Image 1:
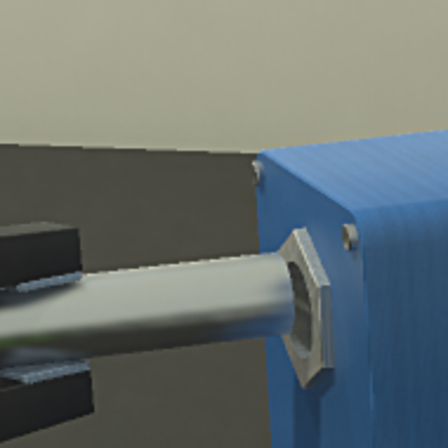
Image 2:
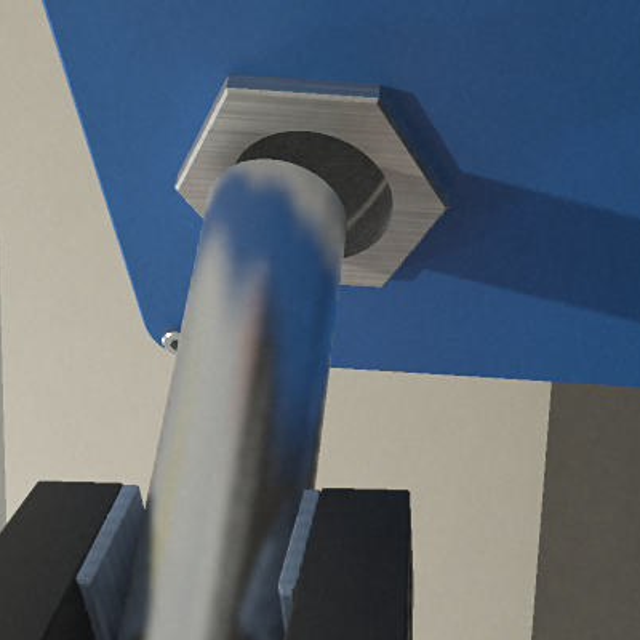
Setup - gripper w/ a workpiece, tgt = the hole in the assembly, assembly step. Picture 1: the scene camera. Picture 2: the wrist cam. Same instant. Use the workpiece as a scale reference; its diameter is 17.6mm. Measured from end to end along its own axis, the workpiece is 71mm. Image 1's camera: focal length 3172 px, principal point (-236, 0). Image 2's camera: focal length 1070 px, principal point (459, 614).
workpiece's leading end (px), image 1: (281, 293)
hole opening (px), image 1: (297, 309)
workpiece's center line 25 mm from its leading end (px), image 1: (167, 306)
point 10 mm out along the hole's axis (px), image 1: (252, 315)
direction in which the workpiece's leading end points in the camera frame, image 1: [0.99, -0.10, 0.12]
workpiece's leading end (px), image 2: (277, 216)
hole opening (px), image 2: (312, 199)
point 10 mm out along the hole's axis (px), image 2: (303, 257)
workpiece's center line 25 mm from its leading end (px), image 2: (252, 371)
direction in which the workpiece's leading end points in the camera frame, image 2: [0.04, -0.89, 0.45]
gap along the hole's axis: 3 mm
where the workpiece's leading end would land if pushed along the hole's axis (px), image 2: (280, 197)
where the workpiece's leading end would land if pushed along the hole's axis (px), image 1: (296, 291)
